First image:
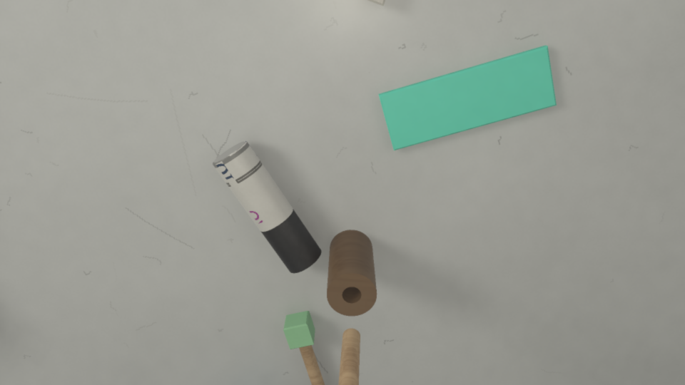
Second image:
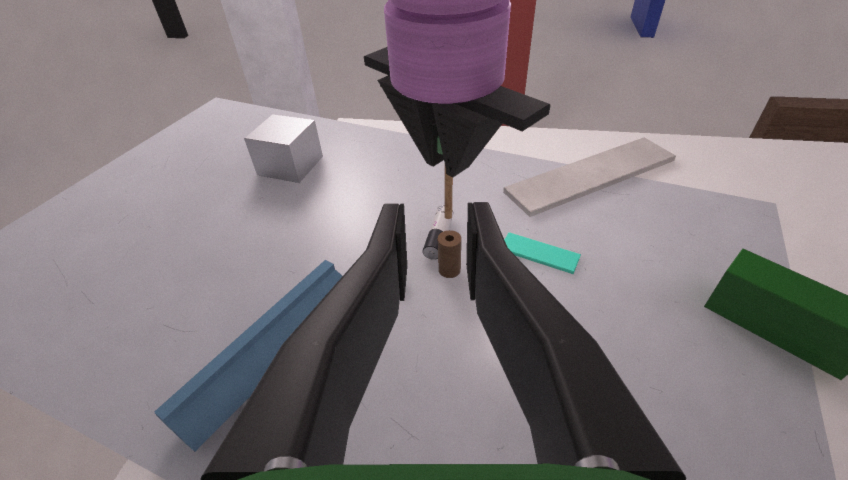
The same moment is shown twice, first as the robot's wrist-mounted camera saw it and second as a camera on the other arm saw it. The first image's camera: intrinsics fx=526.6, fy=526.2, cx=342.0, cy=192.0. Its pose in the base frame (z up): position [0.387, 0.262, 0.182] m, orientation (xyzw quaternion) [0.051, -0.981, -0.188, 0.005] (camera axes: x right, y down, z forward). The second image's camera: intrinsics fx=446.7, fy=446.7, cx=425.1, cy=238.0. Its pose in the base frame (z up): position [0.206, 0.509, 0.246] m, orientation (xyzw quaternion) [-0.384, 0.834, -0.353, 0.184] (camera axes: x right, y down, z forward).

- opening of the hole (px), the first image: (351, 295)
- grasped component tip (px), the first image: (351, 335)
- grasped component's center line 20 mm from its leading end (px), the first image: (348, 379)
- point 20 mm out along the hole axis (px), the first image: (352, 332)
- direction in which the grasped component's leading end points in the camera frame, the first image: [0.05, -0.31, 0.95]
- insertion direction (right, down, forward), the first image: [0.01, -0.37, 0.93]
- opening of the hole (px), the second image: (449, 238)
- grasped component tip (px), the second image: (448, 216)
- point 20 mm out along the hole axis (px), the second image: (449, 216)
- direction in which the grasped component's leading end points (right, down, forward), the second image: [0.02, 0.78, 0.63]
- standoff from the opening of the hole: 20.1 mm
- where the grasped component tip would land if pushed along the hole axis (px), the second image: (448, 238)
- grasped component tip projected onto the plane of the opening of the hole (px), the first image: (351, 298)
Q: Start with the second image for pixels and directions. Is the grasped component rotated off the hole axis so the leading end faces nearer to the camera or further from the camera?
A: nearer
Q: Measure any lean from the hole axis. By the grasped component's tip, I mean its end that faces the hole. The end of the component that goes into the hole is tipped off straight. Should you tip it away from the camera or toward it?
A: away
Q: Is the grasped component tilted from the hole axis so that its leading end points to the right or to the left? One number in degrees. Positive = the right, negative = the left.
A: -1
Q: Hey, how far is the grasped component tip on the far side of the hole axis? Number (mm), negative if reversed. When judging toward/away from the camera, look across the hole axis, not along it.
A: -0.7
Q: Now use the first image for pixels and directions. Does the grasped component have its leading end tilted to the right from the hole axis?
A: yes
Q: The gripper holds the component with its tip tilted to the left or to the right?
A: The tip is tilted to the right.
